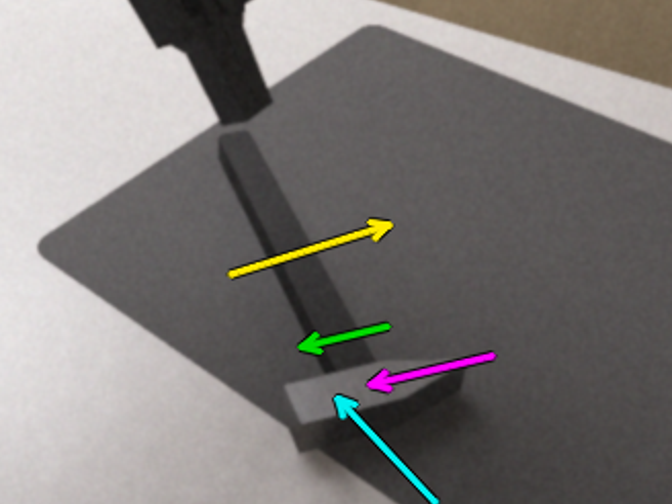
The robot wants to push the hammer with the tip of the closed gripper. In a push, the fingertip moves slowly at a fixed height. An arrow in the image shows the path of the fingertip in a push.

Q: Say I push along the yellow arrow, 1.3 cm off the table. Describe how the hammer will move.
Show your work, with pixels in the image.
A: The push goes from (231, 274) to (388, 225).
In the image, it goes mostly right.
The center of mass is at (351, 377).
The push's line passes above the center of mass.
Pushing right, above the center of mass, turns it clockwise.
Answer: It slides, and turns clockwise by about 35° (seen from above).
